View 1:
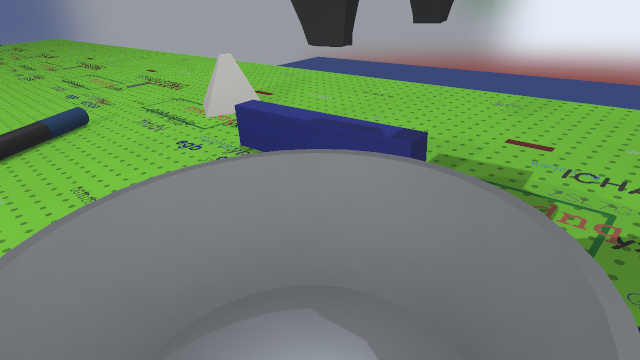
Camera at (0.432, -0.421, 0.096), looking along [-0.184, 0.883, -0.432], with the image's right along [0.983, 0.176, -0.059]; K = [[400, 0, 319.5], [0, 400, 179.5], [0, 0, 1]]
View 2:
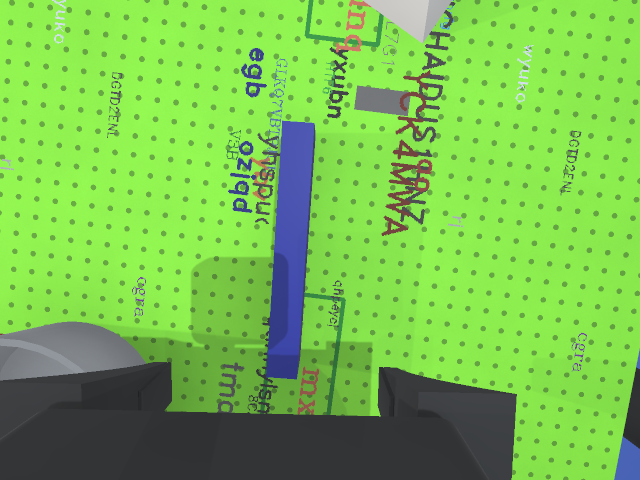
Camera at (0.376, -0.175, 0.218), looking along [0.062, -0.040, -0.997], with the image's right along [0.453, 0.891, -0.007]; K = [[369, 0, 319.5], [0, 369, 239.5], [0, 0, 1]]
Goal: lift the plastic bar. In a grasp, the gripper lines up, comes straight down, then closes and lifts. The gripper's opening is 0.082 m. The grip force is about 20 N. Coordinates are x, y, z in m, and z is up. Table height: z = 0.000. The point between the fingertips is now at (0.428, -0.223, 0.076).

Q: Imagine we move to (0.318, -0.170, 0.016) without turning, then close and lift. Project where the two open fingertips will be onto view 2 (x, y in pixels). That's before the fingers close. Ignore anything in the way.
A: (205, 110) and (359, 113)

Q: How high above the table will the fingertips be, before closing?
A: 0.016 m

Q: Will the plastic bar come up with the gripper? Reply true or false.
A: true

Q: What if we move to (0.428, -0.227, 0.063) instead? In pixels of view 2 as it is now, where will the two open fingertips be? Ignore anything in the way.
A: (176, 371) and (366, 376)

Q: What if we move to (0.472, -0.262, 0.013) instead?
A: (193, 427) and (335, 430)
